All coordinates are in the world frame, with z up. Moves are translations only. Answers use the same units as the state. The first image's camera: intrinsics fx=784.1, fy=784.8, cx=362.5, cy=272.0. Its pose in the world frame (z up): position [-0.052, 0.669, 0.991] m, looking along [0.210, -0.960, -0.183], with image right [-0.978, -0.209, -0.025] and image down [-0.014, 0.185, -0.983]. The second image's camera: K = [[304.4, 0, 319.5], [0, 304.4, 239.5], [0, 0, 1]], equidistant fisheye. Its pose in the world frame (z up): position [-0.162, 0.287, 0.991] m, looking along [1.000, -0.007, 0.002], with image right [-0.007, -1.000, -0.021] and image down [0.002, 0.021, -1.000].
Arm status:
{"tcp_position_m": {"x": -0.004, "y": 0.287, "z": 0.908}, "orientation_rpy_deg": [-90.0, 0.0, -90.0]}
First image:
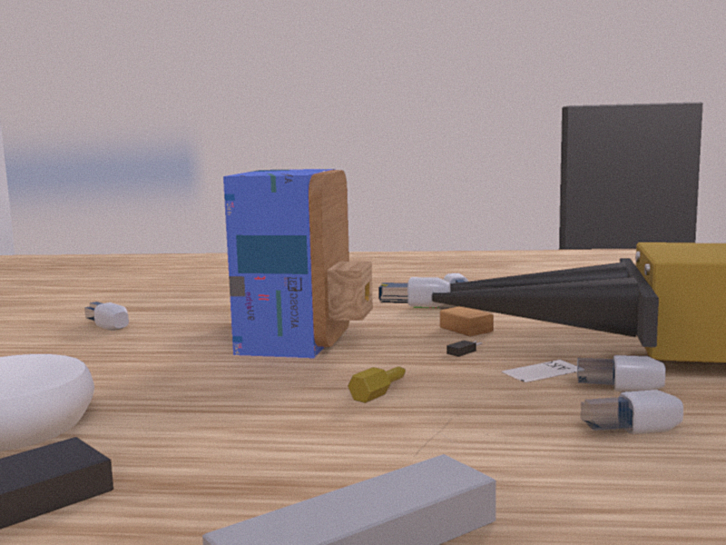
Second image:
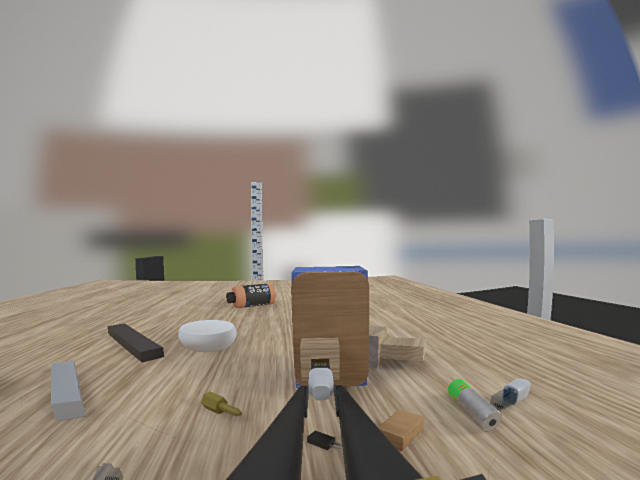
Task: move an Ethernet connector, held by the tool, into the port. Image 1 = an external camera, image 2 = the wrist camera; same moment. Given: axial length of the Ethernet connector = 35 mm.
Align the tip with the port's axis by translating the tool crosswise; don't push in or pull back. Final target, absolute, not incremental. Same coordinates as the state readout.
{"x": -0.004, "y": 0.287, "z": 0.908}

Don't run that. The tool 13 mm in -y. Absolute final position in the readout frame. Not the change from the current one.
{"x": -0.004, "y": 0.274, "z": 0.908}
